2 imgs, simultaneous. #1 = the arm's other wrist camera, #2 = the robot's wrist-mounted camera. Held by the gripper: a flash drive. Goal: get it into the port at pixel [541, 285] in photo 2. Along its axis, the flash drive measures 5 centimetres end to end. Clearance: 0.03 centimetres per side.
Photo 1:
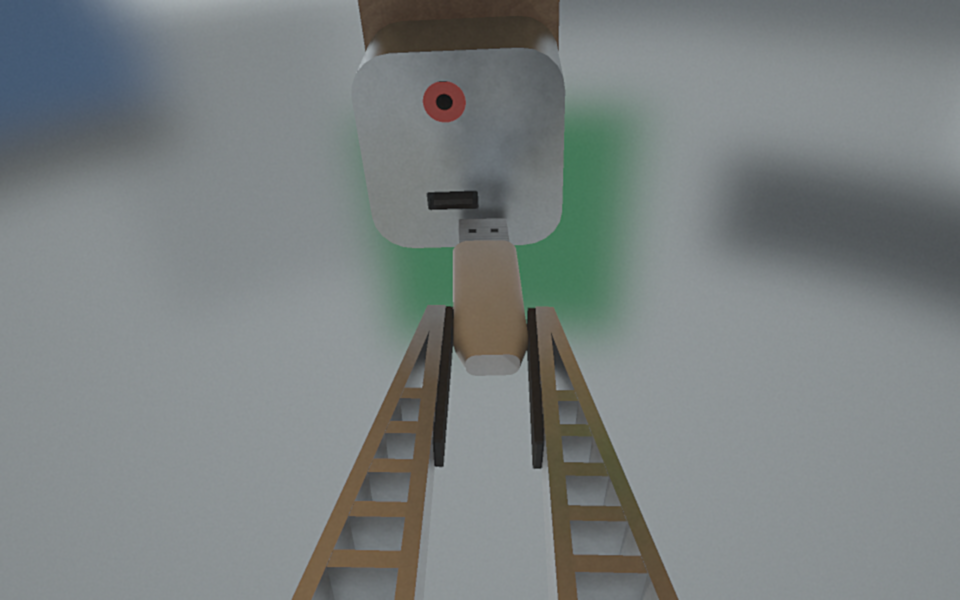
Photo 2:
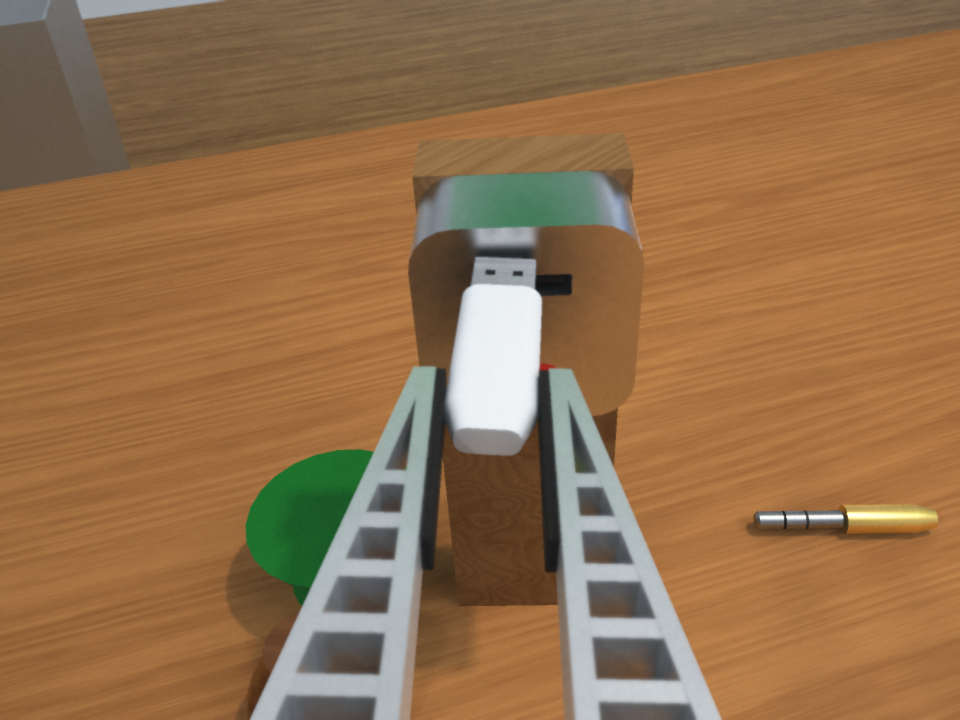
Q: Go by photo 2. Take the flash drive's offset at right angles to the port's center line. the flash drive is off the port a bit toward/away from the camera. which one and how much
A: toward, 6.3 mm
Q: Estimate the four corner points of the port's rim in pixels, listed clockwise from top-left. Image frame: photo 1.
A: (426,192), (477,190), (478,208), (428,210)
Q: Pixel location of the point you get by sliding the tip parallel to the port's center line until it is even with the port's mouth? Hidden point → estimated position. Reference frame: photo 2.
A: (505,260)
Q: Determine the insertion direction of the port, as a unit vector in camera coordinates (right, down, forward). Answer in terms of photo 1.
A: [0.02, -0.62, 0.78]
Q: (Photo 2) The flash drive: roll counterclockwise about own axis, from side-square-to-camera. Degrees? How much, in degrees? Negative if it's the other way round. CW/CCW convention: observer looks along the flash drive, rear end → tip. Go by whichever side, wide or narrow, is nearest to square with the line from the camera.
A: 4
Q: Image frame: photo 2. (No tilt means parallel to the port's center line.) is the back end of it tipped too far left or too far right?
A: left
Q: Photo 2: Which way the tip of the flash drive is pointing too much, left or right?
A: It points too much to the right.
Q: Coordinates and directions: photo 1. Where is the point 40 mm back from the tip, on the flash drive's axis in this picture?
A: (490,331)
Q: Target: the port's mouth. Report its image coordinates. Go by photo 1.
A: (452,200)
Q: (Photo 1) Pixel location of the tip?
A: (482,226)
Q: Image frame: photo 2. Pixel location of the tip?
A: (505,267)
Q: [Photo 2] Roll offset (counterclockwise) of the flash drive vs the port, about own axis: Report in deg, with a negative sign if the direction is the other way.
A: -3
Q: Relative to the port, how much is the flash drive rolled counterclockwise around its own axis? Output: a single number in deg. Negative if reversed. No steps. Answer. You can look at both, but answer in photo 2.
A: -3
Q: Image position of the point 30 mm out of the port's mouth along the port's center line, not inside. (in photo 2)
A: (547,378)
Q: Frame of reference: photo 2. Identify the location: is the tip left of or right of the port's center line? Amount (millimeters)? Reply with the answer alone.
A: left, 7.0 mm
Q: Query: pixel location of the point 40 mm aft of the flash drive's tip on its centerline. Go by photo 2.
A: (491,399)
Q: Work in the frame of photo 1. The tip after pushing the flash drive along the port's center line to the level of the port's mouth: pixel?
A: (482,221)
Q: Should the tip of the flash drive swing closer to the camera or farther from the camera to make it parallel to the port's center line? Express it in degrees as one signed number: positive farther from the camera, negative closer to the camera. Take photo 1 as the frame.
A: 0
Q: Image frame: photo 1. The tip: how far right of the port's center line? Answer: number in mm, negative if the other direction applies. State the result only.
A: 7.8
